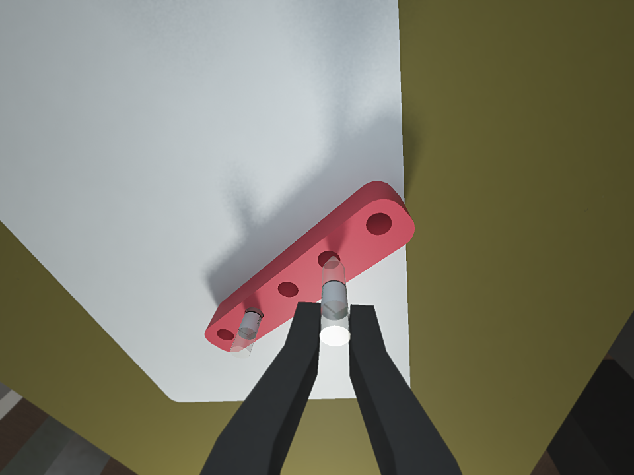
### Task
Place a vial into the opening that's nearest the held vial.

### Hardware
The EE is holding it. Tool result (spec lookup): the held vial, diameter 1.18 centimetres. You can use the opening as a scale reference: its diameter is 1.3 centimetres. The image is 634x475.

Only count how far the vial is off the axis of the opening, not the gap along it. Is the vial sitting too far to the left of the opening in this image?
No
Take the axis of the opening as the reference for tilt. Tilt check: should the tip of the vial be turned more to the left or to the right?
right
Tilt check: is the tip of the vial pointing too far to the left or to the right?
left
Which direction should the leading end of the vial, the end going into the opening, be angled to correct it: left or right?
right
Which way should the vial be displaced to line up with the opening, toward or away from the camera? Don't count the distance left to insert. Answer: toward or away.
away
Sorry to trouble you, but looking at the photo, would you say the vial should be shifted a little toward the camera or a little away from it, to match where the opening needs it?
away
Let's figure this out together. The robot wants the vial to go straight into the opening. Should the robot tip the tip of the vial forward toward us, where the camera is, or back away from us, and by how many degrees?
Forward toward us, 1.8 degrees.
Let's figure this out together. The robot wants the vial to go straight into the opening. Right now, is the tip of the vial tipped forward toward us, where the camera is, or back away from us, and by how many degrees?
Back away from us, 1.8 degrees.
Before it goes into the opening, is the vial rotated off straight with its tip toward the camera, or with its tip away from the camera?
It's rotated with its tip away from the camera.
